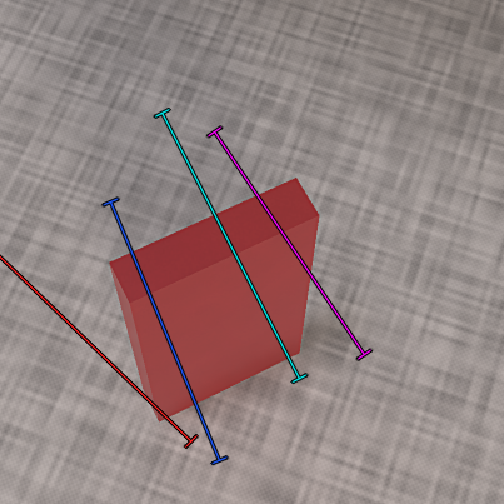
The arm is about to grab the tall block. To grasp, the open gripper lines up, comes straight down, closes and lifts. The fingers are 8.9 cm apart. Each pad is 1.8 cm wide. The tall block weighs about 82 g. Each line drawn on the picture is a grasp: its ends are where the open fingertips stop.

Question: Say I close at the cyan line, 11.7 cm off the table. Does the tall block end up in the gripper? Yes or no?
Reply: No
